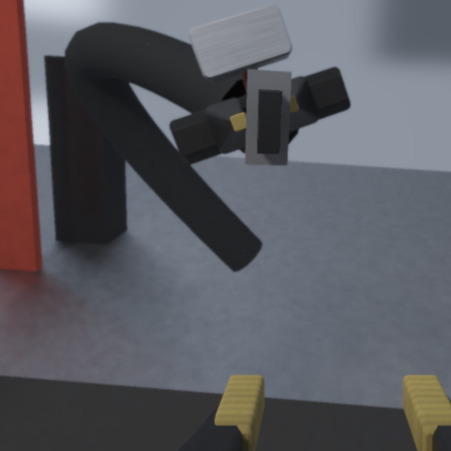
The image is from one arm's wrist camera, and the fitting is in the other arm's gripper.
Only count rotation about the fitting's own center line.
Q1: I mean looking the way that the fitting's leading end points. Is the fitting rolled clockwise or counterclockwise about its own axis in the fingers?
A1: Counterclockwise
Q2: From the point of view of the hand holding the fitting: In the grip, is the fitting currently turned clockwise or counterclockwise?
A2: Counterclockwise
